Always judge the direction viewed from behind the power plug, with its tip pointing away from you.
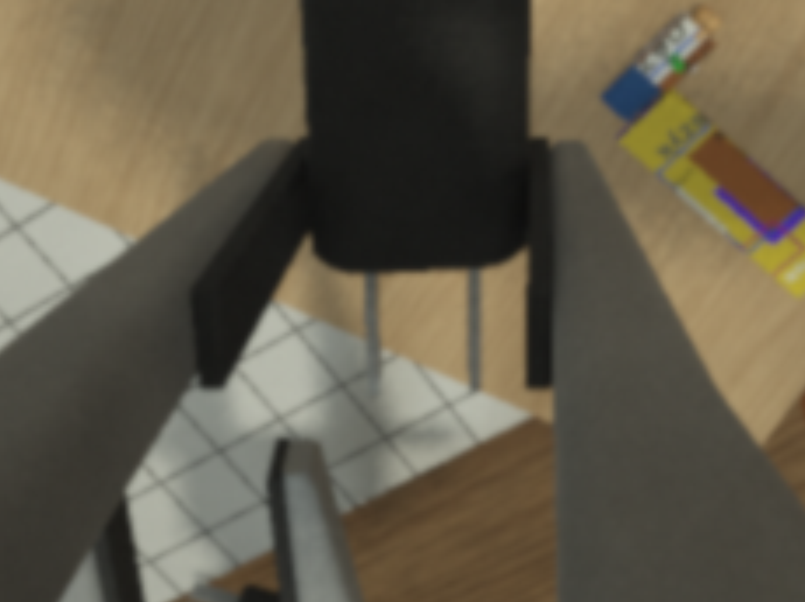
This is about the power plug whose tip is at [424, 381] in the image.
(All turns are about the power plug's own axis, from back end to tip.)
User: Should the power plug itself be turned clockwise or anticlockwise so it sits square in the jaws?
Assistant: Clockwise
